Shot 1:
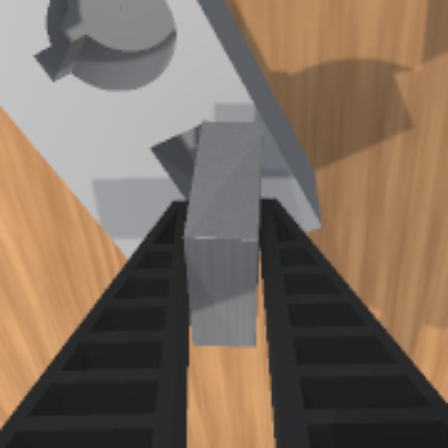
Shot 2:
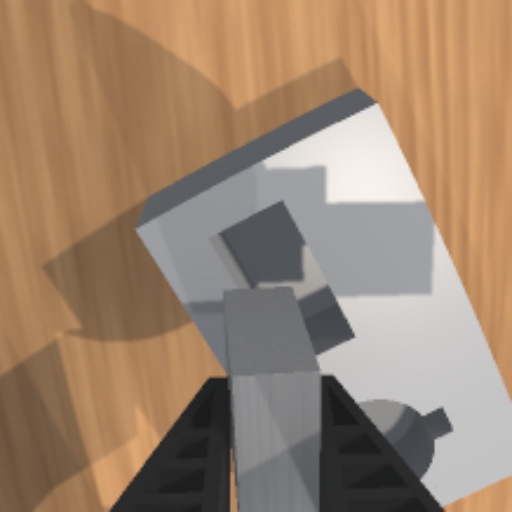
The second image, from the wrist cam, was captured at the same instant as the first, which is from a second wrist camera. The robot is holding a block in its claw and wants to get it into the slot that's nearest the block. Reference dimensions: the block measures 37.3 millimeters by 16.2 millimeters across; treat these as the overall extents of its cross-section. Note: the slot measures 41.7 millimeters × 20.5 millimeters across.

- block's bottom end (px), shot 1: [233, 177]
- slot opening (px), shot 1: [211, 185]
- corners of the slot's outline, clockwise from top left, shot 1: [149, 147], [208, 120], [269, 219], [214, 240]
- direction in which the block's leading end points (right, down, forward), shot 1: [0.06, -0.68, 0.73]
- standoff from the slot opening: 14 mm
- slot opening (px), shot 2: [284, 288]
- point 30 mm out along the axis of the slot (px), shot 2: [292, 338]
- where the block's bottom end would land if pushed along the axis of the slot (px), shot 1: [233, 150]
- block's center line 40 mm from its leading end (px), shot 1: [224, 276]
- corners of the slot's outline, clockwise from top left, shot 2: [208, 238], [282, 199], [355, 336], [286, 370]
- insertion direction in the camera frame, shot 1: [0.02, -0.67, 0.75]
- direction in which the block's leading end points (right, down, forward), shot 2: [-0.09, -0.50, 0.86]
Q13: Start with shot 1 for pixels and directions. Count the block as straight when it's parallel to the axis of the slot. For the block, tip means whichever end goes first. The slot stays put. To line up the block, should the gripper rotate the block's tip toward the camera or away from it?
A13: Rotate the tip 2° away from the camera.
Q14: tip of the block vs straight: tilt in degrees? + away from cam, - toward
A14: -2°
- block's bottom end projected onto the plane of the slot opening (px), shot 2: [257, 336]
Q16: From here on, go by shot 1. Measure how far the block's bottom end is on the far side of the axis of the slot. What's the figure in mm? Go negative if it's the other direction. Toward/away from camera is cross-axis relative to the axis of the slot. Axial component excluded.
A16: -13
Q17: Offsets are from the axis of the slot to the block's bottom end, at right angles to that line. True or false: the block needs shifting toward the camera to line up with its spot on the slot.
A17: False
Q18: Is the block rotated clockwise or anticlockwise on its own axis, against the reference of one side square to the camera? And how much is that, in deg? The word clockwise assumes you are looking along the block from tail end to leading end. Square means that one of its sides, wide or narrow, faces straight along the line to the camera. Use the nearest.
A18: anticlockwise, 5°
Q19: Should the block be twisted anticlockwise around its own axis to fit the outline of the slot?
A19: yes
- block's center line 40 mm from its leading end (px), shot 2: [275, 444]
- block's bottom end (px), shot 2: [259, 360]
